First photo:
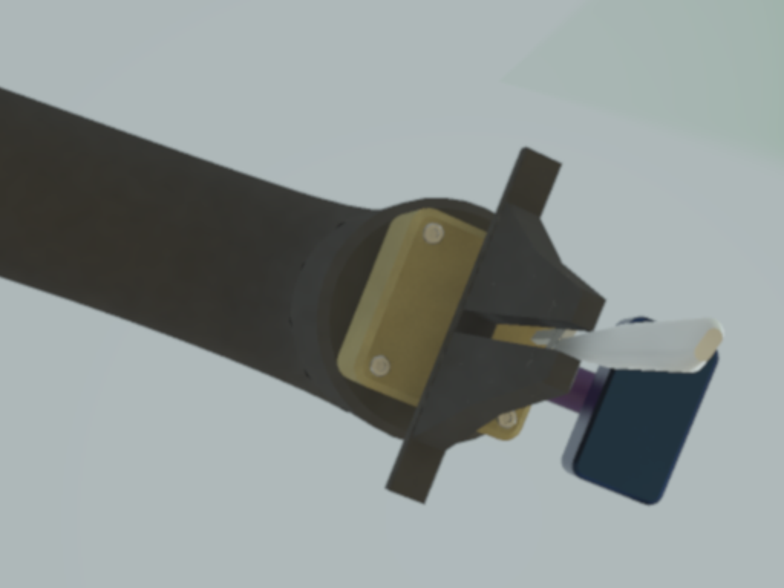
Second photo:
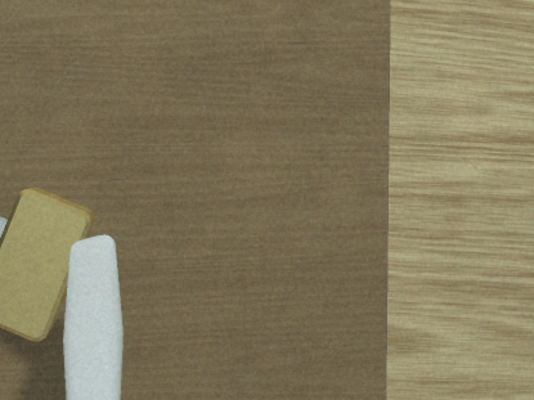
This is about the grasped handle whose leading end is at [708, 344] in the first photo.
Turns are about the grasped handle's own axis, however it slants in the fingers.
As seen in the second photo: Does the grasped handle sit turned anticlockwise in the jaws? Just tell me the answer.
yes
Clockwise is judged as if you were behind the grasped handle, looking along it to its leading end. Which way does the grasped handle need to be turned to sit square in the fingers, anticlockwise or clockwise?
clockwise
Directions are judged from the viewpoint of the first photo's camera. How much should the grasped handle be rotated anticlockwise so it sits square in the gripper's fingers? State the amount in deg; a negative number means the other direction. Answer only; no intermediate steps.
15
